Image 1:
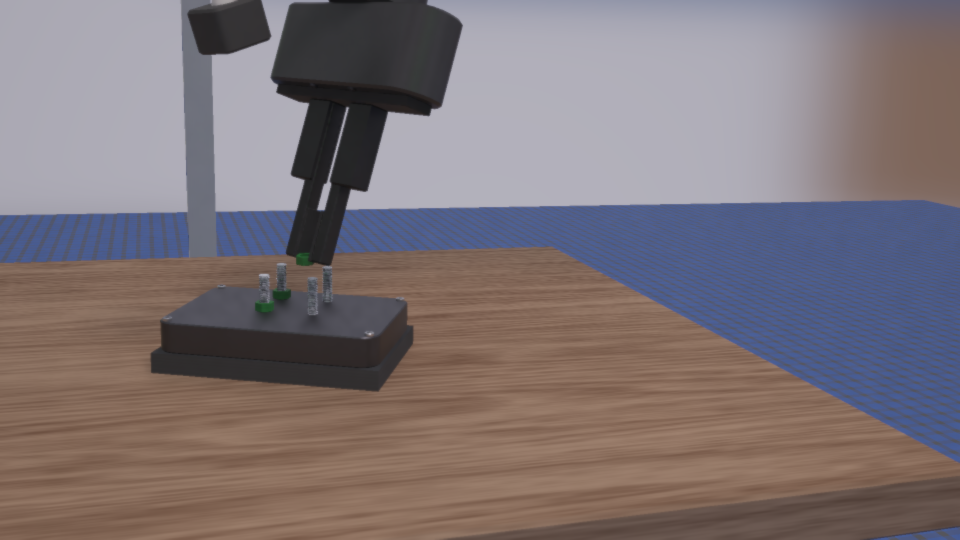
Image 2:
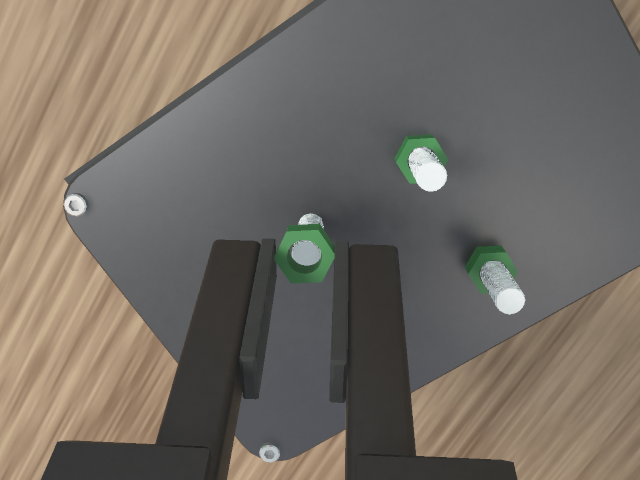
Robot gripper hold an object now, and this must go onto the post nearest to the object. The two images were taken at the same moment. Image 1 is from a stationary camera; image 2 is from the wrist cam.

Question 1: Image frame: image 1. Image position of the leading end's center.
[305, 263]
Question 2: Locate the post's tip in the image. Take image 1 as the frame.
[312, 278]
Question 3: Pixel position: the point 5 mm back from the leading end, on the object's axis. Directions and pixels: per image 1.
[305, 255]
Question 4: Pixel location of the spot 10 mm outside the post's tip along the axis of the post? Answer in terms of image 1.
[312, 261]
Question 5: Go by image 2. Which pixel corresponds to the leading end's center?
[306, 249]
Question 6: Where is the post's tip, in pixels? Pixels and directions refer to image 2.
[306, 255]
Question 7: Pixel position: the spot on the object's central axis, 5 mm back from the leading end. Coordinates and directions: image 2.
[304, 256]
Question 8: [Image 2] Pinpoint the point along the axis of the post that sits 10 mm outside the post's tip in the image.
[303, 272]
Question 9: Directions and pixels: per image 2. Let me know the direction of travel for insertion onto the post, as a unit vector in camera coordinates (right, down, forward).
[0.04, -0.29, 0.96]
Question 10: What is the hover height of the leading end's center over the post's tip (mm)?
8.9 mm
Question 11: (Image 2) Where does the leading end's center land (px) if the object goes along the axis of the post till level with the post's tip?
[308, 235]
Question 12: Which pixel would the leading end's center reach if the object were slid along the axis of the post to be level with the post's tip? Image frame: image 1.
[305, 279]
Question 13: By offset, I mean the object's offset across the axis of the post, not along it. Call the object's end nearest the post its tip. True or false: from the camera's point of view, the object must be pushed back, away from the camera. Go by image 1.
True
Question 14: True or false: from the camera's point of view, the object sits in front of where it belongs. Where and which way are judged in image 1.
True
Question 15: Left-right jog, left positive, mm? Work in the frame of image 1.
-3.7 mm
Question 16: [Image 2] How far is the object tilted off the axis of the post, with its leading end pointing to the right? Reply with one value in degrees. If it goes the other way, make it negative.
1
